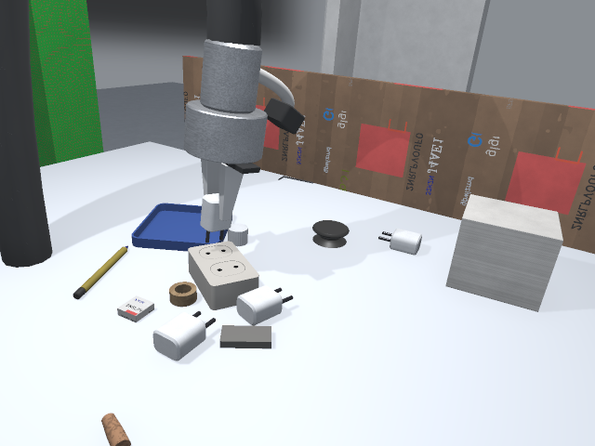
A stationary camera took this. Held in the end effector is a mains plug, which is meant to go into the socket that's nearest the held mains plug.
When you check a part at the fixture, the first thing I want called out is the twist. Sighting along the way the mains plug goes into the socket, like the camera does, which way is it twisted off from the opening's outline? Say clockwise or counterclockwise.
counterclockwise
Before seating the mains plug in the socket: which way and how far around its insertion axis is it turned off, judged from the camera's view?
counterclockwise 12°
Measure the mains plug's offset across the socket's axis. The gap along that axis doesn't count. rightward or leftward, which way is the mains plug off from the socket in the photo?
leftward
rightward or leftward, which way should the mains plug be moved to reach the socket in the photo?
rightward
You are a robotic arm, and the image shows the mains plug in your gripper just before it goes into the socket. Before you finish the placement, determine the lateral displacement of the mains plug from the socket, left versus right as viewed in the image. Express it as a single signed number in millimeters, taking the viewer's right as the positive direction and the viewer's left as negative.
-1.8 mm
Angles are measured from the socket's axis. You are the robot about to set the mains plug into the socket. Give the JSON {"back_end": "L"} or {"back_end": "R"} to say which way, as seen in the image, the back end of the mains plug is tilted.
{"back_end": "R"}
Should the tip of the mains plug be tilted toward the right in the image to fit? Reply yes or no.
yes
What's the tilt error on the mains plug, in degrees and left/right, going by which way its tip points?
5° left
